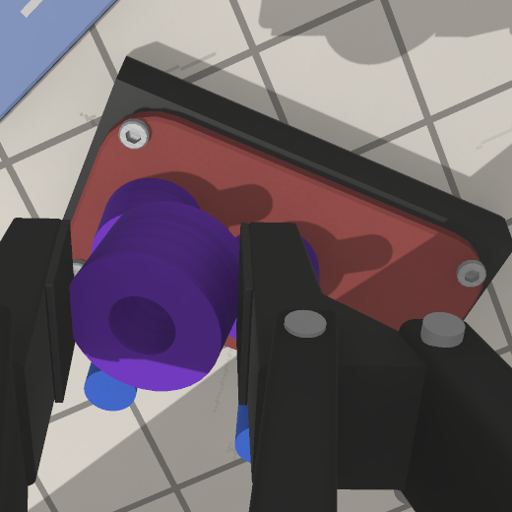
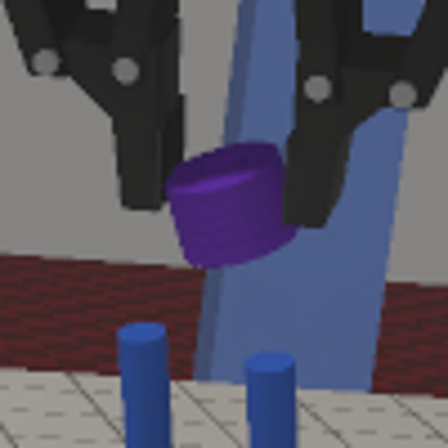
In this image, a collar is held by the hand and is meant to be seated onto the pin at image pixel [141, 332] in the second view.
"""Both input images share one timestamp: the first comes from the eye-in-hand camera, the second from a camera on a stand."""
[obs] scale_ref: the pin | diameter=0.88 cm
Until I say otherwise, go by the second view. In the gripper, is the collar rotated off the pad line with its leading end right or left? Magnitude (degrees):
Right, 16 deg

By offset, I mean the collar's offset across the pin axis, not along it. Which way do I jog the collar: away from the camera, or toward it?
toward

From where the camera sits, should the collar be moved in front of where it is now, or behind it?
in front

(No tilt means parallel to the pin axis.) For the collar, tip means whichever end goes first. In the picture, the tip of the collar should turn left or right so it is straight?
left

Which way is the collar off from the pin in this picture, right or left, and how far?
Right, 19 mm

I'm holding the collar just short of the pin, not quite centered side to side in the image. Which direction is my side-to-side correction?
Leftward.

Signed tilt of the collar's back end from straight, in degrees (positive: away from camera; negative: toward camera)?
+2°
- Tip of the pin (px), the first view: [109, 390]
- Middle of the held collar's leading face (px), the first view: [177, 266]
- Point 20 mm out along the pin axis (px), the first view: [87, 475]
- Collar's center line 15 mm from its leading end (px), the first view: [142, 325]
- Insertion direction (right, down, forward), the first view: [0.06, -0.55, 0.84]
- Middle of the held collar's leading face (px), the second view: [241, 242]
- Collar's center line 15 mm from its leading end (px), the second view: [221, 167]
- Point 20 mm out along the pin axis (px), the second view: [134, 229]
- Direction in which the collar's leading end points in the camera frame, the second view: [0.30, 0.84, 0.46]
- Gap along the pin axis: 6 mm
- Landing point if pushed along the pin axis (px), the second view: [243, 270]
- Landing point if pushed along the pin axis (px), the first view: [181, 247]

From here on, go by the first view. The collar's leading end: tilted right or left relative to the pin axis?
Right

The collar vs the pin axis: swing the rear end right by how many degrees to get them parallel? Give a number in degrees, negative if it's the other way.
11
